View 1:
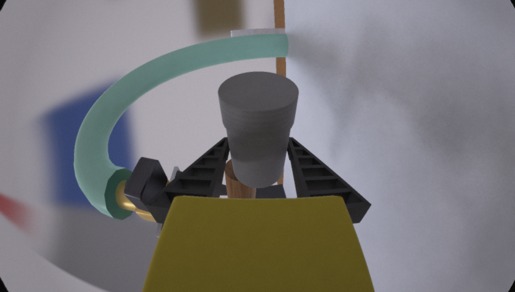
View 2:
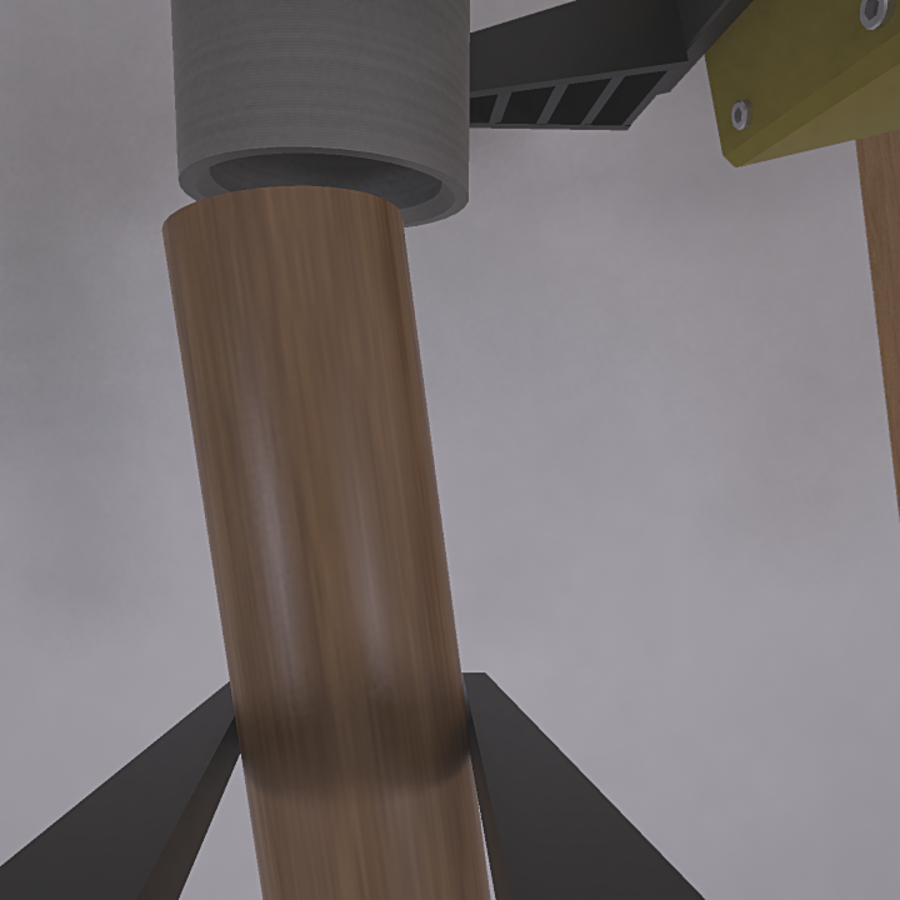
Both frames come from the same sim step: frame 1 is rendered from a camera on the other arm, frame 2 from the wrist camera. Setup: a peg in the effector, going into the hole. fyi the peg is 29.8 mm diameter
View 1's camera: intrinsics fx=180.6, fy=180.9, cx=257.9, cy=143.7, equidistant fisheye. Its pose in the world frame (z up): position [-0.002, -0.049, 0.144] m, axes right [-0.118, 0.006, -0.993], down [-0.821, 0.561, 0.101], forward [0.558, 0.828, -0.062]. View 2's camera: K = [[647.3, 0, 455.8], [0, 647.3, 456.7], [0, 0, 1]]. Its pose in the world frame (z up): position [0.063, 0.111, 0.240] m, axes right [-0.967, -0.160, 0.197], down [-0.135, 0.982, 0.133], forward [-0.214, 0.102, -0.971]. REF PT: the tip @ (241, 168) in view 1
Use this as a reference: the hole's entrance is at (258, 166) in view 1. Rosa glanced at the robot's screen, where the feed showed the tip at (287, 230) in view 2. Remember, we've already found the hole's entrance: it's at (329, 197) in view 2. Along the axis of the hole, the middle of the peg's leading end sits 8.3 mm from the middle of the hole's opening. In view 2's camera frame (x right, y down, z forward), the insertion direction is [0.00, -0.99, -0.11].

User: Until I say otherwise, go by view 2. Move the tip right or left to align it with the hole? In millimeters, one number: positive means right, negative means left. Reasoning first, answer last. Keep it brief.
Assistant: Tip at (287, 230), hole at (329, 197)
Gap along the axis ≈ 8.3 mm
Pushed straight in, it lands at (285, 162)
Its miss has a component of 43.0 px left
Scale that way ≈ 7.38 px/mm
Offset = 43.0 / 7.38 = 5.8 mm
Answer: +5.8

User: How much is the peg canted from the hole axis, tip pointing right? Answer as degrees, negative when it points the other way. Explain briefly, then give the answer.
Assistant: Tip at (287, 230)
50 mm back along its center line: (340, 609)
If it were straight, that would be at (296, 606)
The difference has a component of 43.7 px right
At about 7.58 px/mm, that's 43.7 / 7.58 = 5.8 mm
Its tail end leans asin(5.8 / 50) = 7° that way, so its tip points left
Answer: -7

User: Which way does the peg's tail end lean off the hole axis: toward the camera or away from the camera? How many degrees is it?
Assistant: toward, 5°

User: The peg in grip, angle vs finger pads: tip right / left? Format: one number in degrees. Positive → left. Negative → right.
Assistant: +7

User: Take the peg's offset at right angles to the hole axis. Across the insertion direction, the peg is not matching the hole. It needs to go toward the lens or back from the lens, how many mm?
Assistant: Back from the lens, 14.6 mm.

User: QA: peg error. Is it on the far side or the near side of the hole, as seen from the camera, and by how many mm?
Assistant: Near side, 14.6 mm
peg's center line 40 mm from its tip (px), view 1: (241, 193)
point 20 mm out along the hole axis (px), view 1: (258, 178)
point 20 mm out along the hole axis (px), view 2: (332, 332)
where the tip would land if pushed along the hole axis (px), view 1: (240, 162)

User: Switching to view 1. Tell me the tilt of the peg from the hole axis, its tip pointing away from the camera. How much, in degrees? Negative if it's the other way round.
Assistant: +7
